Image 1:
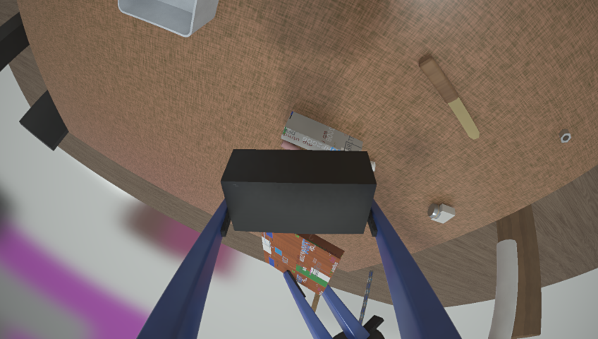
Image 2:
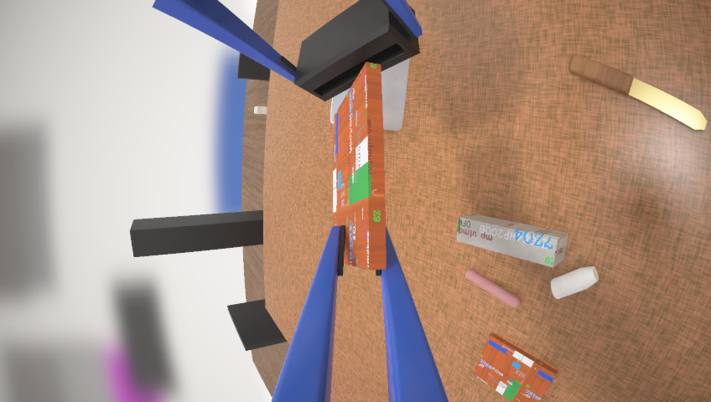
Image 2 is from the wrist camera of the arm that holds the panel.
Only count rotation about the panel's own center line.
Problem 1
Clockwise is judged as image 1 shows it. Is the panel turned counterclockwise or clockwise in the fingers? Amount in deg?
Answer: counterclockwise, 17°
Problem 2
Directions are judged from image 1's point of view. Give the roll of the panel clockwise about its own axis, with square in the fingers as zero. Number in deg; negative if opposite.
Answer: -17
